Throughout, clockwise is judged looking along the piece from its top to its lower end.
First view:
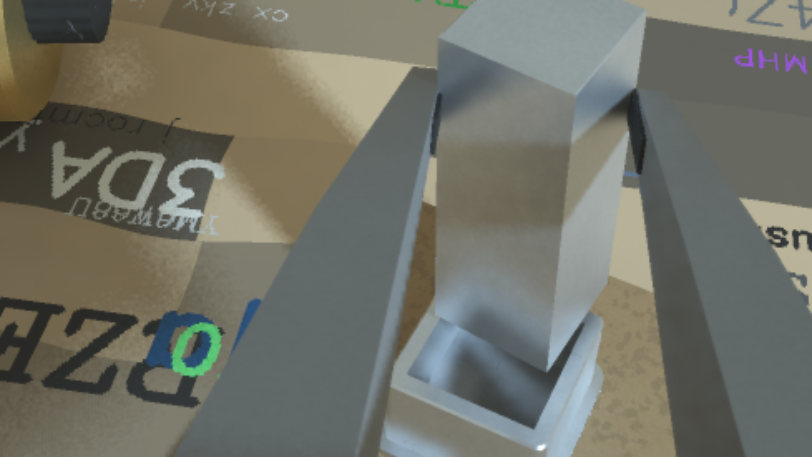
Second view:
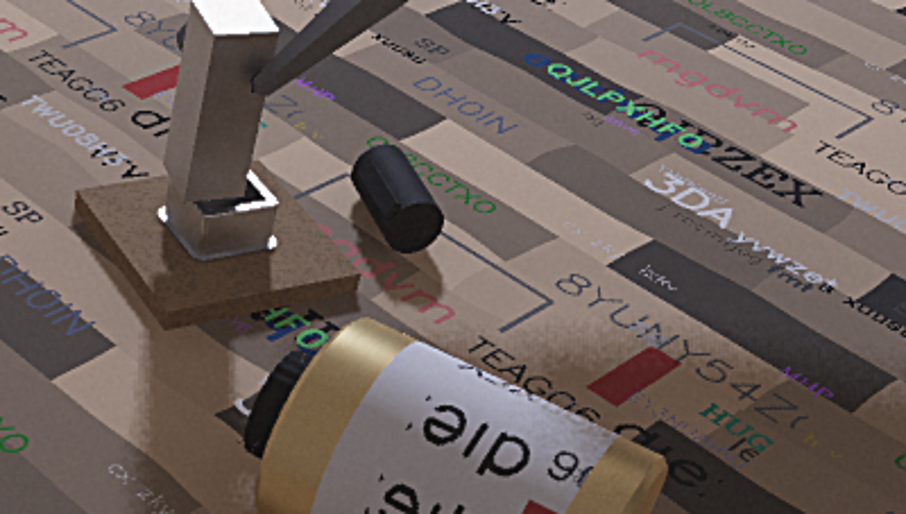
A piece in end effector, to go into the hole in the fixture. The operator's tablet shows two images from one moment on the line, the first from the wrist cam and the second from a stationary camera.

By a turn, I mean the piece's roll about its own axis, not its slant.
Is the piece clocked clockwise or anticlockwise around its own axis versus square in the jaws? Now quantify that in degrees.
28 degrees clockwise

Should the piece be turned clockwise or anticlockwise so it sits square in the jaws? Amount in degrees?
28 degrees anticlockwise
